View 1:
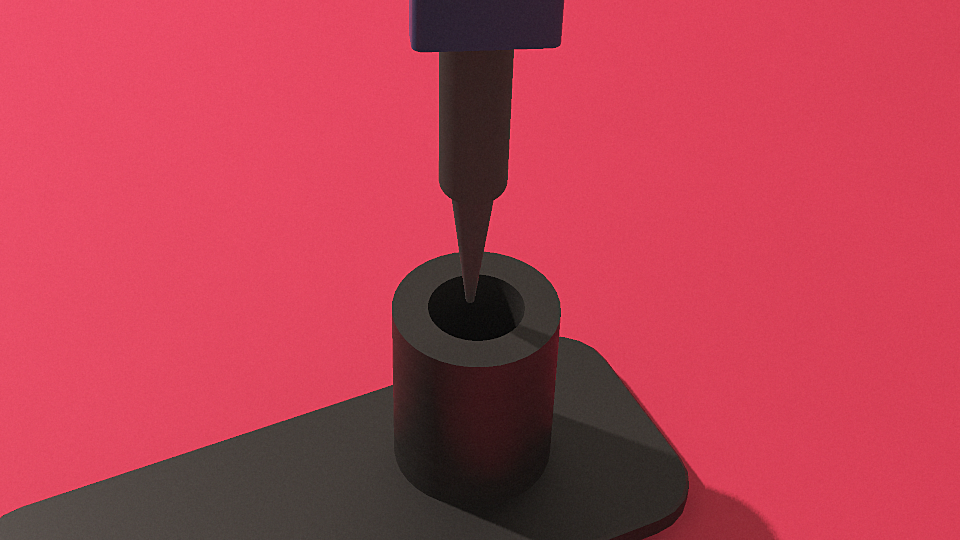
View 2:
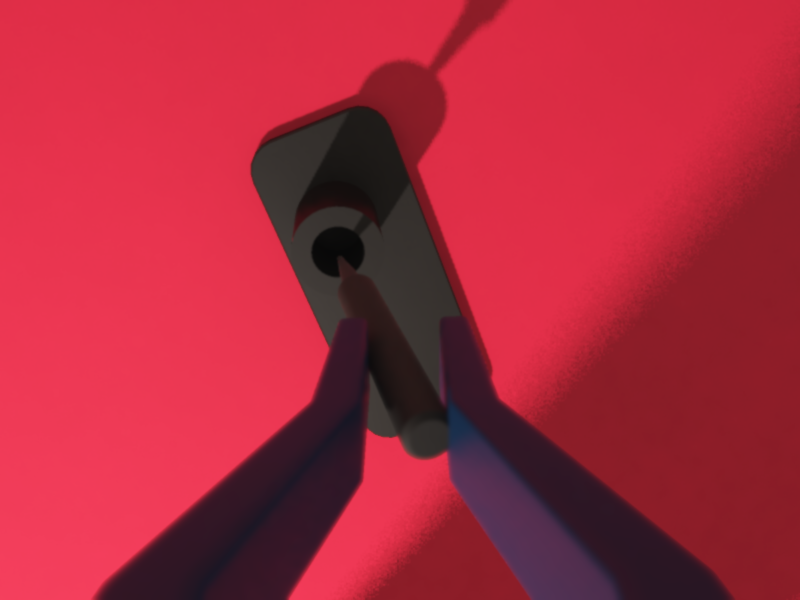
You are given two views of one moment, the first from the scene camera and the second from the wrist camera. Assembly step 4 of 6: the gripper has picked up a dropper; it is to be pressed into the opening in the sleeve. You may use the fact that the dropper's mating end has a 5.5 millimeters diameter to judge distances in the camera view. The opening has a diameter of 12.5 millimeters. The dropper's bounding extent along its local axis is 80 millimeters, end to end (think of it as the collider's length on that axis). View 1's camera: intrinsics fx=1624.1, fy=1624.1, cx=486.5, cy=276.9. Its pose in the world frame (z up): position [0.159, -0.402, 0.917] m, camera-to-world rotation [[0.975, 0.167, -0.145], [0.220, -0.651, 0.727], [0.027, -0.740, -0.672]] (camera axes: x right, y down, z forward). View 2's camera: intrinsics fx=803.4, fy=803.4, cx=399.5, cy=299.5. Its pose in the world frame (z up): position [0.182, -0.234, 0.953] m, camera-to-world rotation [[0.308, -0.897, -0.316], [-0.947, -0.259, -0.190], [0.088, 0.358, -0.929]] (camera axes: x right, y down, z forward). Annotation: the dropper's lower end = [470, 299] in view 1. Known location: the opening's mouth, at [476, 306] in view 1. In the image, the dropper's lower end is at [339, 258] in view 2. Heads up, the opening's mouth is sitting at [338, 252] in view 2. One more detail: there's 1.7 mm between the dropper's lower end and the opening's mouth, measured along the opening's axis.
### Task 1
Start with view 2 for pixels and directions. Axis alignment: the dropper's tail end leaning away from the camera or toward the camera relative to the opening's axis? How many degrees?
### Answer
away, 1.1°
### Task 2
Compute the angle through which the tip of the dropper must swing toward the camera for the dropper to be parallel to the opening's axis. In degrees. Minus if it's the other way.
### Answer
-1.1
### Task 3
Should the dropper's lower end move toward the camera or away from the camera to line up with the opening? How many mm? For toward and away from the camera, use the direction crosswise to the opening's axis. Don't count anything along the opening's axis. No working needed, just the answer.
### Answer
toward, 1 mm
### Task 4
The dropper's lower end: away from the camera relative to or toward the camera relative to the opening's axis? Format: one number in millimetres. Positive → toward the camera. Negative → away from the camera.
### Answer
-1
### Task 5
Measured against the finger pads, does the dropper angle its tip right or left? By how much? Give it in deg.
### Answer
left, 12.9°
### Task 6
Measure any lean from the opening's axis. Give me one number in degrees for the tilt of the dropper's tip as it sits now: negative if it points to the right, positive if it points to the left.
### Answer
+8.0°
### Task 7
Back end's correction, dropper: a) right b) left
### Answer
b
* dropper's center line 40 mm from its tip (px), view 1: [476, 67]
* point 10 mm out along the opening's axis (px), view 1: [478, 248]
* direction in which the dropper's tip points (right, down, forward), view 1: [-0.02, 0.64, 0.77]
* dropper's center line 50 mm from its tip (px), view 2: [385, 349]
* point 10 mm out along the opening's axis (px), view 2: [338, 266]
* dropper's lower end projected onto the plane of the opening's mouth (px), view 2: [339, 255]
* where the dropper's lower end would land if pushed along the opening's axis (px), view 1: [469, 309]
